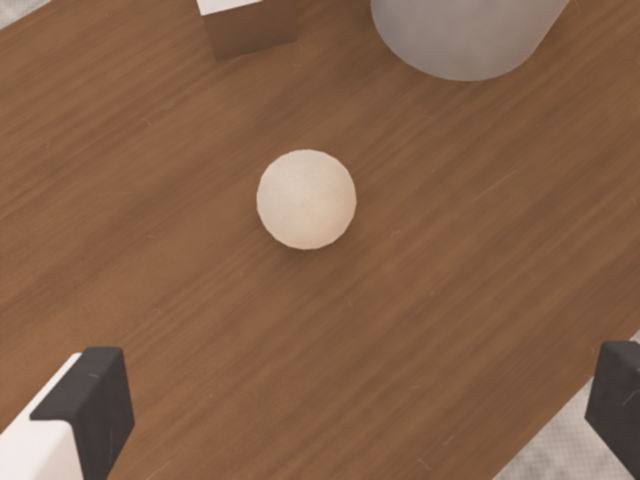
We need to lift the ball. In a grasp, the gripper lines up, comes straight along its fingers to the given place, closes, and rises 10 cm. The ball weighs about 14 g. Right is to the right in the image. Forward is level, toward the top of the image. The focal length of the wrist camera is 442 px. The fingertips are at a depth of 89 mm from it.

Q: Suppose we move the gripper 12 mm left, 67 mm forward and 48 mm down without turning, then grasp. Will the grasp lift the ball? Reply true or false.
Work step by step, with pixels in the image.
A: Open fingertips: [174, 176] and [440, 174]
Their height above the table: 25 mm
Way in: clear.
The fingers overlap it by 15 mm from their tips.
Width at the pads: 33 mm
Once gripped, the pads press on it about 15° from head-on.
Weight: about 14 g
Center of mass: [306, 199]
The pads can hold that.
Answer: true

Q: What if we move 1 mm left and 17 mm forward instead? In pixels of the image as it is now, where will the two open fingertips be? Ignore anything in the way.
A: [135, 299] and [572, 295]

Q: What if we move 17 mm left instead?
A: [45, 387] and [507, 380]

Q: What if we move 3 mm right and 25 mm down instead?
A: [180, 382] and [541, 378]

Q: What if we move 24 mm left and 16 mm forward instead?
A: [23, 304] and [465, 300]

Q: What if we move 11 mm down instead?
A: [147, 384] and [559, 379]
